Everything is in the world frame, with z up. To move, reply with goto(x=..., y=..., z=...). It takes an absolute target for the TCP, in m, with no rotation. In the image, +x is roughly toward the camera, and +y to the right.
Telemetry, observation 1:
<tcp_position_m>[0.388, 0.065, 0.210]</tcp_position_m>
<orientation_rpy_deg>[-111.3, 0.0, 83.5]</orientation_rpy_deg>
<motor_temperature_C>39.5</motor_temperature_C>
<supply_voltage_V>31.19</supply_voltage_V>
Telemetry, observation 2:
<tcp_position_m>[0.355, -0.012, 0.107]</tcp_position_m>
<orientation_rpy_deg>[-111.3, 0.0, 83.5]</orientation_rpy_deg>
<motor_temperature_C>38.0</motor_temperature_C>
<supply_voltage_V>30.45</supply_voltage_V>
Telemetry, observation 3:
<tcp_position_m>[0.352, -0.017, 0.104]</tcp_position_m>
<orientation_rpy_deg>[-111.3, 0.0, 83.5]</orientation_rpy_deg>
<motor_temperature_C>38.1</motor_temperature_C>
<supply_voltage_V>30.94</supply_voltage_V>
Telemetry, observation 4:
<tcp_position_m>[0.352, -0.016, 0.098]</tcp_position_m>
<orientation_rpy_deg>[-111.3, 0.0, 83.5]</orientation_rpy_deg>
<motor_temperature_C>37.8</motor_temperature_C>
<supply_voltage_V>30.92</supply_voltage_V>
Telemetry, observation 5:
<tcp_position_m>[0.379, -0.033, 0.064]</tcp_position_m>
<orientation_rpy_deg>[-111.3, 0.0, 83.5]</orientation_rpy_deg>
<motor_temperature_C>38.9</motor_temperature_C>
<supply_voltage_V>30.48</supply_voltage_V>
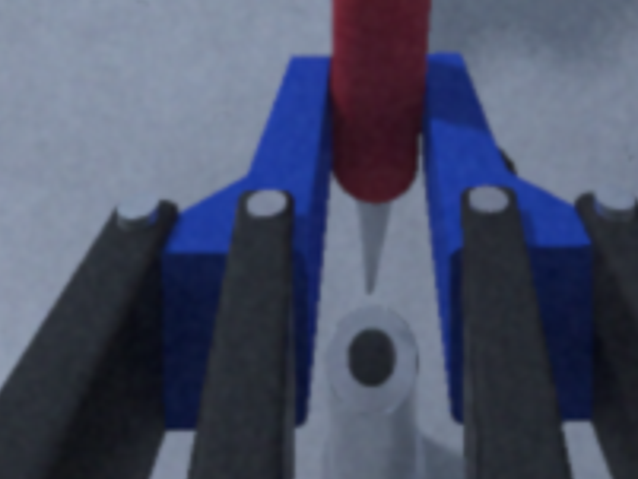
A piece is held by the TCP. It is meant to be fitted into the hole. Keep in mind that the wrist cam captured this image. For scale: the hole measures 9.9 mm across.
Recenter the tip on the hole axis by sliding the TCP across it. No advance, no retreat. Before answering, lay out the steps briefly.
Now at [0.379, -0.033, 0.064]
Move by [0.007, 0.000, 0.000]
x: 0.379 + 0.007 = 0.386
y: -0.033 + 0.000 = -0.033
z: 0.064 + 0.000 = 0.064
=> goto(x=0.386, y=-0.033, z=0.064)
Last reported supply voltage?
30.48 V
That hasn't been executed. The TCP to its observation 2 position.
goto(x=0.355, y=-0.012, z=0.107)
